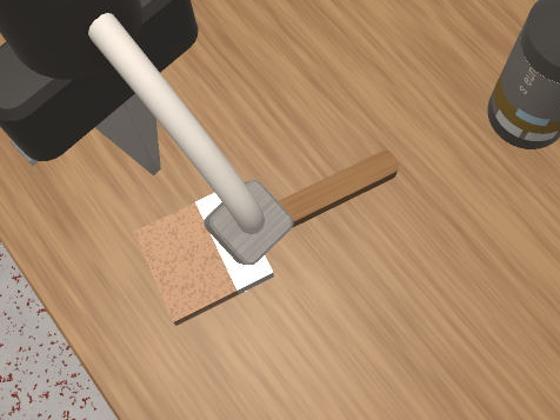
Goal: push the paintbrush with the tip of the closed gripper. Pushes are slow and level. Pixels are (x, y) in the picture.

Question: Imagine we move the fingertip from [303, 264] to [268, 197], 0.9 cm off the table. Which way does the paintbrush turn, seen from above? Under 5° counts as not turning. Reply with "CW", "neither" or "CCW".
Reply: CCW
